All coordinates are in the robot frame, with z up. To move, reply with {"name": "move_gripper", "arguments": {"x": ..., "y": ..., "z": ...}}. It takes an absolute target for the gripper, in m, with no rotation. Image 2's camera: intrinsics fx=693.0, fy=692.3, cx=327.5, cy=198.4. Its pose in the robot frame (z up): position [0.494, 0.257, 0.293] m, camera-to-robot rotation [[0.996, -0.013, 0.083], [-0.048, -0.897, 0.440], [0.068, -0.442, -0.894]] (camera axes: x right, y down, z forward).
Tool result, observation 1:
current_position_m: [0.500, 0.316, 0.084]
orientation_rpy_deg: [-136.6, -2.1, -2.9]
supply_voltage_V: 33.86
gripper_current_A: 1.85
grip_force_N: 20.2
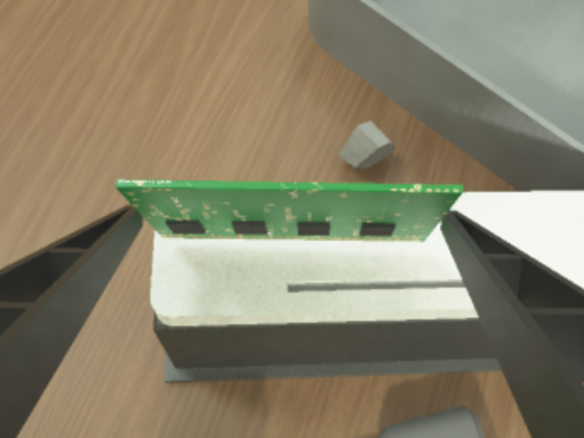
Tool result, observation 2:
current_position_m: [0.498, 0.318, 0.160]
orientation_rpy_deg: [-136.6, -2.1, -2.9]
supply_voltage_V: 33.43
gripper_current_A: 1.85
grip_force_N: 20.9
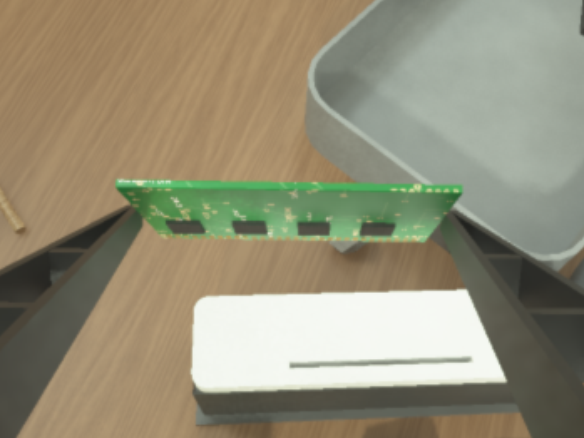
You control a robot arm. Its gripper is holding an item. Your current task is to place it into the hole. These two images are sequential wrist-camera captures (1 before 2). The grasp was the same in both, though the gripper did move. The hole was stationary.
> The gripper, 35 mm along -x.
{"name": "move_gripper", "arguments": {"x": 0.463, "y": 0.318, "z": 0.160}}
